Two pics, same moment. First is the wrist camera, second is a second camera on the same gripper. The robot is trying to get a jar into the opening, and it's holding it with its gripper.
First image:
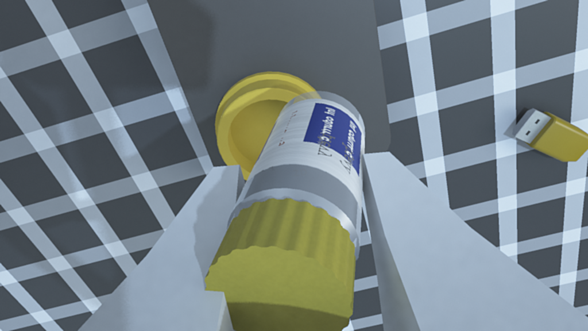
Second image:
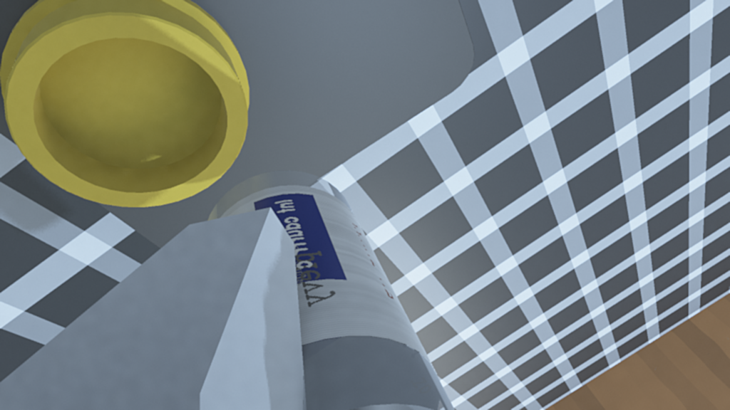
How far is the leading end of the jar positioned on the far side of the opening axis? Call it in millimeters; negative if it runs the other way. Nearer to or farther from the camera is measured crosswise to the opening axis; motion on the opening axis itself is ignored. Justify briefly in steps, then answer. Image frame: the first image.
The first image: leading end at (320, 129), opening at (272, 141)
The second image: leading end at (281, 231), opening at (138, 123)
Let g be the gap along the axis, d the offset away from the first image's camera, and s the offset to the right in the first image
s ≈ 16.5 mm
In the first image it looks -4.0 mm out along the axis: 0.46 g + 0.88 d - 0.11 s = -4.0
In the second image it looks 22.8 mm across the axis (right is positive): -0.86 d + 0.51 s = 22.8
Solving: g = 27.2 mm, d = -16.7 mm
Final answer: -16.7
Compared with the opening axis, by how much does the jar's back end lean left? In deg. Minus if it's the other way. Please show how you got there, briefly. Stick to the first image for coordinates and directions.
Leading end at (320, 129)
50 mm back along its center line: (291, 246)
If it were straight, that would be at (343, 243)
The difference has a component of 52.2 px left
At about 5.21 px/mm, that's 52.2 / 5.21 = 10.0 mm
Its back end leans asin(10.0 / 50) = 12° that way, so its leading end points right
Final answer: 12
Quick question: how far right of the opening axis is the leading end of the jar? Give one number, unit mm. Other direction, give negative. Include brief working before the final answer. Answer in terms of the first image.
Leading end at (320, 129), opening at (272, 141)
Gap along the axis ≈ 27.4 mm
Pushed straight in, it lands at (314, 97)
Its miss has a component of 44.4 px right
Scale that way ≈ 2.69 px/mm
Offset = 44.4 / 2.69 = 16.5 mm
Final answer: 16.5
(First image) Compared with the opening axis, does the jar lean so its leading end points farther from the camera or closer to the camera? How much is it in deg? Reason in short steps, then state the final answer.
If it were straight, the jar would be seen about 26° from end-on
It's seen about 27° from end-on
Its back end leans 27 - 26 = 1° farther from the camera, so its leading end points closer to the camera
Final answer: closer, 1°
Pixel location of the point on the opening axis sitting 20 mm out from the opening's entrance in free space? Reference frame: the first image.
(271, 168)
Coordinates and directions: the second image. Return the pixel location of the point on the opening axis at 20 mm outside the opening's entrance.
(139, 183)
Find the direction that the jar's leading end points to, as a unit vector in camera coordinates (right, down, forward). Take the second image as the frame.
[-0.28, -0.47, 0.84]
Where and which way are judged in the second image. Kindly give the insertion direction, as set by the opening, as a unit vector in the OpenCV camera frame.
[-0.35, -0.61, 0.71]
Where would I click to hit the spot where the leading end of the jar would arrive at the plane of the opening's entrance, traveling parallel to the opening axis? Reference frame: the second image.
(253, 150)
